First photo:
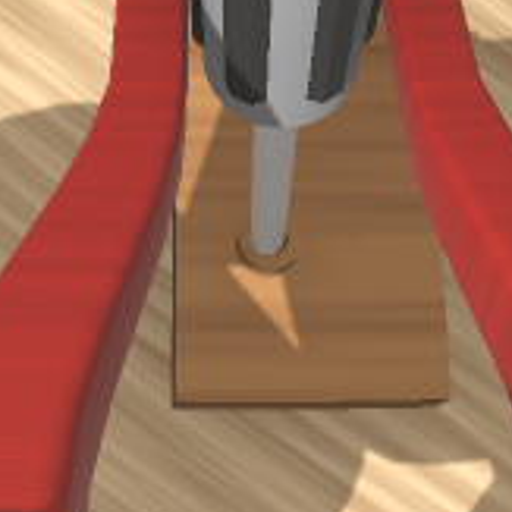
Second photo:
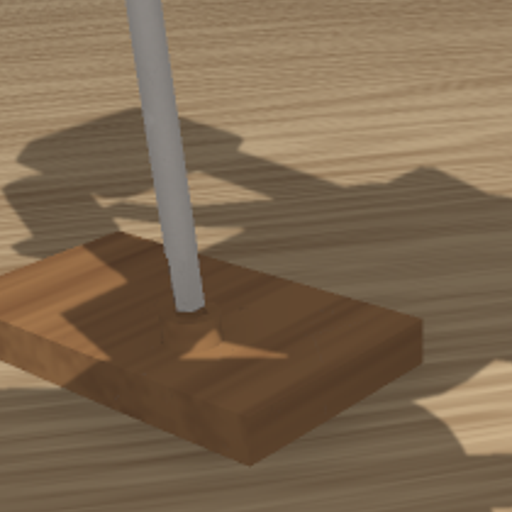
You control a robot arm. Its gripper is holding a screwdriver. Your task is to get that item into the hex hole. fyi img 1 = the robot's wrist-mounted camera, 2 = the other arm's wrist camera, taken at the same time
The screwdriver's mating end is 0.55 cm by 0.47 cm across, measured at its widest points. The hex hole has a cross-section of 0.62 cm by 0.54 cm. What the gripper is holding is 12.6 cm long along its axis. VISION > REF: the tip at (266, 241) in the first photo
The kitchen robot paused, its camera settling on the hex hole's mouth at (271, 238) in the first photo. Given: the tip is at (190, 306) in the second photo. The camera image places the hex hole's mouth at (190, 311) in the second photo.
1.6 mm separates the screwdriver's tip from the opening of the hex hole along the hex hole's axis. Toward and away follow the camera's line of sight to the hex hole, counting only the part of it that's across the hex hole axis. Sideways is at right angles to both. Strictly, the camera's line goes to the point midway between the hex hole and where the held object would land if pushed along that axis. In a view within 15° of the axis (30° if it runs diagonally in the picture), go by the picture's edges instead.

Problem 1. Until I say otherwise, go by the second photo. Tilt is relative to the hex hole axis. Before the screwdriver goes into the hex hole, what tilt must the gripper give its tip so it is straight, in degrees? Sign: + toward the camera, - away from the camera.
+5°
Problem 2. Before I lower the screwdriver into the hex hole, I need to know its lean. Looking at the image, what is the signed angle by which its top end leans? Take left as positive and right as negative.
5°
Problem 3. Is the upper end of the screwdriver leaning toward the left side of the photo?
Yes
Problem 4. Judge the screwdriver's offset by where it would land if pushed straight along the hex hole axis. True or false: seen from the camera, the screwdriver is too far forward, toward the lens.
True
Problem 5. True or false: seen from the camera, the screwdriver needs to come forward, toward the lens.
False
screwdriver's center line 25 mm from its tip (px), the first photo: (270, 192)
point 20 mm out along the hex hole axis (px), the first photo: (291, 200)
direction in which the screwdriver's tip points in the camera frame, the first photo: [0.03, 0.45, 0.89]
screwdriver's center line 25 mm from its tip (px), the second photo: (168, 170)
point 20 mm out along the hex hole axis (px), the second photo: (184, 200)
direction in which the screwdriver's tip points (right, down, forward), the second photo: [0.11, 0.89, 0.44]
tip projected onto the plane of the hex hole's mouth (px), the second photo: (190, 314)
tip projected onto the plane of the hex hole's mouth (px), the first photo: (265, 243)
